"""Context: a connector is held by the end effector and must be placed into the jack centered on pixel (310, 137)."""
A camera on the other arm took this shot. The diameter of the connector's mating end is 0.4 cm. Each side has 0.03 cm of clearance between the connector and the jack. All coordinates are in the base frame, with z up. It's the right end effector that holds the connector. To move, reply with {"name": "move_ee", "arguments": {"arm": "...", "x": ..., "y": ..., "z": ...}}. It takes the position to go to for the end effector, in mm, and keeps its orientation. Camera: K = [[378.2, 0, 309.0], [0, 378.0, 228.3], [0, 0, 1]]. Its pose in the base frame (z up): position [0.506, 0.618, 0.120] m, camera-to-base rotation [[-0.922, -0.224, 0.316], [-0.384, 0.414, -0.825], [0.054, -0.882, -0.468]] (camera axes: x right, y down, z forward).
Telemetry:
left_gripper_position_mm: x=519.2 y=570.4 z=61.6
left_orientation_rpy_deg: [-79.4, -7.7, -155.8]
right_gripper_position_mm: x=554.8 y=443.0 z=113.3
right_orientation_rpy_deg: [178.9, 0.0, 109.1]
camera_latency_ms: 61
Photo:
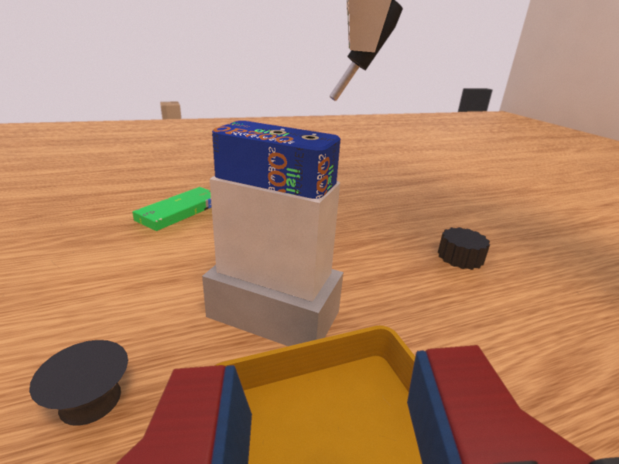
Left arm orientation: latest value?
[-79.4, -7.7, -155.8]
